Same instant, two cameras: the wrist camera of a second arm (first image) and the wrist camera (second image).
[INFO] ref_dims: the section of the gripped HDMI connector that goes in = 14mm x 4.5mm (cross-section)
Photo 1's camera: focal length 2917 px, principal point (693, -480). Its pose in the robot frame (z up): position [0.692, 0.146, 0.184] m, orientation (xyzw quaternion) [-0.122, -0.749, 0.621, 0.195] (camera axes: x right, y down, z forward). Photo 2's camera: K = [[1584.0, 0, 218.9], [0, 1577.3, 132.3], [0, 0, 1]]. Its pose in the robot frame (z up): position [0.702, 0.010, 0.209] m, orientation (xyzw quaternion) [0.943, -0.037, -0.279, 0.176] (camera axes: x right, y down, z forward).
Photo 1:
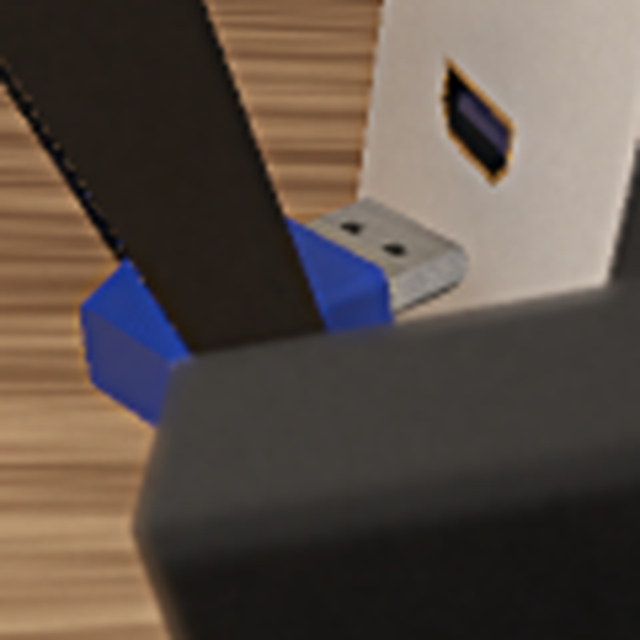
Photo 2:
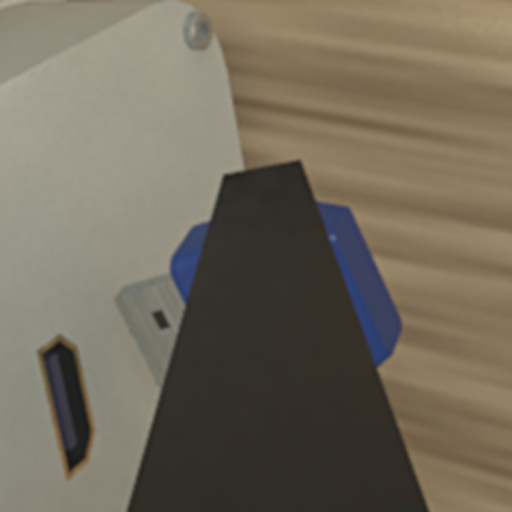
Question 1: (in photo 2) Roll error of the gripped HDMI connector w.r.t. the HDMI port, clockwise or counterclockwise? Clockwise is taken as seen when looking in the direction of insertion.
Counterclockwise
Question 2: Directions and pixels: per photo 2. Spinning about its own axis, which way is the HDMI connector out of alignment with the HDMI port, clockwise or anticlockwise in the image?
It's out anticlockwise.
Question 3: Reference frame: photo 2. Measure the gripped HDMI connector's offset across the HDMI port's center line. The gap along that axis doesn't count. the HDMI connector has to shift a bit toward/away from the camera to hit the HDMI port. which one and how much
toward, 5.8 mm
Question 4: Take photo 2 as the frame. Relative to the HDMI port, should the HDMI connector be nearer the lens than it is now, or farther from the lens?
Nearer
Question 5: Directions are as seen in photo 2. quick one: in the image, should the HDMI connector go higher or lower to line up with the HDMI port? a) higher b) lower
b
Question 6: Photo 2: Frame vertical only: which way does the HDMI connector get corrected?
Toward the bottom
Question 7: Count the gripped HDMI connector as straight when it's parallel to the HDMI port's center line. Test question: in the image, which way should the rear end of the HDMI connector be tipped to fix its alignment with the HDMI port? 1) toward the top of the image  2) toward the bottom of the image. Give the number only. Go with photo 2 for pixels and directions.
2
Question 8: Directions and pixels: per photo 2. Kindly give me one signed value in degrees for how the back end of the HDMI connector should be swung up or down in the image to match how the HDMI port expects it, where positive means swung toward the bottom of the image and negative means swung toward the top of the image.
+20°
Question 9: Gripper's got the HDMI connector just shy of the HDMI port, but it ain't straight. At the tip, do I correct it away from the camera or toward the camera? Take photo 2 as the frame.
Away
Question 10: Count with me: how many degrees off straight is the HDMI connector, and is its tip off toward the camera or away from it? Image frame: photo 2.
3 degrees, toward the camera.
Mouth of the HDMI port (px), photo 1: (475, 125)
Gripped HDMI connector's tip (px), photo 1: (419, 244)
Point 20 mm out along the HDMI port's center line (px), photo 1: (246, 133)
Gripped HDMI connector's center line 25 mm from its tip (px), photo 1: (155, 363)
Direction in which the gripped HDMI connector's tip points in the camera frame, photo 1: [0.76, -0.22, 0.61]
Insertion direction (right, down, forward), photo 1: [0.89, 0.06, 0.44]
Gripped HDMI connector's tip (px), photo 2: (146, 342)
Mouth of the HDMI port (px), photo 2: (69, 402)
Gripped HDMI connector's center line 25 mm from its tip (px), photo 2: (350, 285)
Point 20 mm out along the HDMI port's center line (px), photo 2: (225, 426)
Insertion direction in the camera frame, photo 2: [-0.84, -0.03, 0.54]
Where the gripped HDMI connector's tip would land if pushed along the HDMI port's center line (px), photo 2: (110, 338)
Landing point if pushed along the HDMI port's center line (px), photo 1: (475, 241)
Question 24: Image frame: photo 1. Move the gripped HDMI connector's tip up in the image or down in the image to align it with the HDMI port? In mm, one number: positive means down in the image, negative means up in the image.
-9.5
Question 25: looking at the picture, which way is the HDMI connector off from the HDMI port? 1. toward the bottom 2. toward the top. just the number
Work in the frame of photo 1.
1
